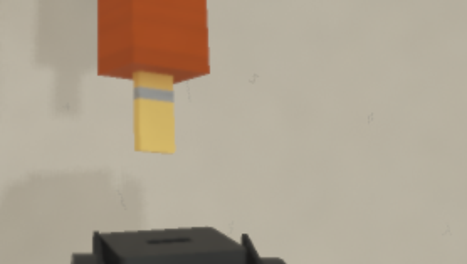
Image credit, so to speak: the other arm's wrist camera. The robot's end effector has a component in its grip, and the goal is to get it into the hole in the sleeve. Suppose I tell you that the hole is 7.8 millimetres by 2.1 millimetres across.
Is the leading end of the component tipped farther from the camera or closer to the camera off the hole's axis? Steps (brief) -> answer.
If it were straight, the component would be seen about 82° from end-on
It's seen about 97° from end-on
Its back end leans 97 - 82 = 15° farther from the camera, so its leading end points closer to the camera
Answer: Closer

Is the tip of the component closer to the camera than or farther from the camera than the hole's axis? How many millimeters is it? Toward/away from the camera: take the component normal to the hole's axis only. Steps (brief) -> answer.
Leading end at (154,152), hole at (169,240)
Gap along the axis ≈ 15.4 mm
Pushed straight in, it lands at (157,238)
Its miss has a component of 2.1 px farther from the camera
Scale that way ≈ 1.47 px/mm
Offset = 2.1 / 1.47 = 1.4 mm
Answer: 1.4 mm farther

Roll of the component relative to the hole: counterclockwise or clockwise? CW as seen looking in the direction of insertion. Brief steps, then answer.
Across its leading end, its midline runs from (137,150) to (172,153)
Matched to the hole, that would run from (134,151) to (175,153)
So it's rolled about 18° counterclockwise
Answer: Counterclockwise

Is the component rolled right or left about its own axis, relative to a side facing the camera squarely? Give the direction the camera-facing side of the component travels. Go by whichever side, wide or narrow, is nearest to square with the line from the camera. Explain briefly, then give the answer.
Across its leading end, its midline runs from (137,150) to (172,153)
Square to the camera, that would run from (133,152) to (176,152)
So it's rolled about 36° right
Answer: Right
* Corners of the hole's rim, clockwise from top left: (145,240), (188,237), (192,240), (149,243)
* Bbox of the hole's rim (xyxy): [145, 237, 192, 243]
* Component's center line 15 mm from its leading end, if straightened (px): (152,68)
